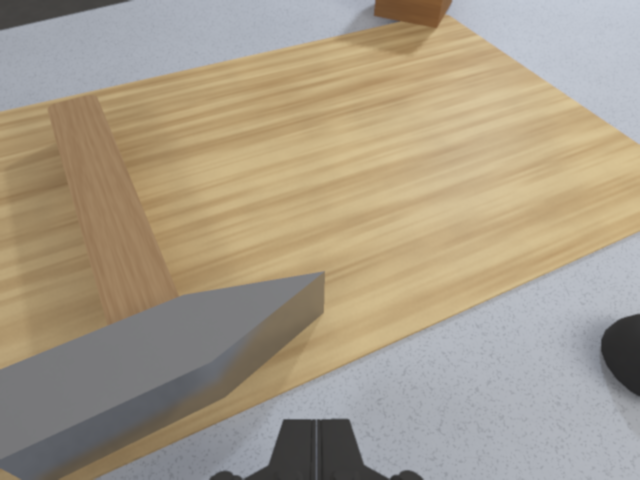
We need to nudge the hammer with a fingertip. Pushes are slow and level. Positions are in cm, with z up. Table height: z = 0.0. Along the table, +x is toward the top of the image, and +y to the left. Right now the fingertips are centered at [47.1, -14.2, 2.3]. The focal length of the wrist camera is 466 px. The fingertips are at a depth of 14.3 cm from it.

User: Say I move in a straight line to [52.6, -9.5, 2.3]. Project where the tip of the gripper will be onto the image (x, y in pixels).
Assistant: [196, 293]

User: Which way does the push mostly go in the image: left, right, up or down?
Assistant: up

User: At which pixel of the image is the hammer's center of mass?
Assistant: [148, 351]

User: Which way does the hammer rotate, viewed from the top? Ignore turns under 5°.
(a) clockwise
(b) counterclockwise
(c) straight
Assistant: b
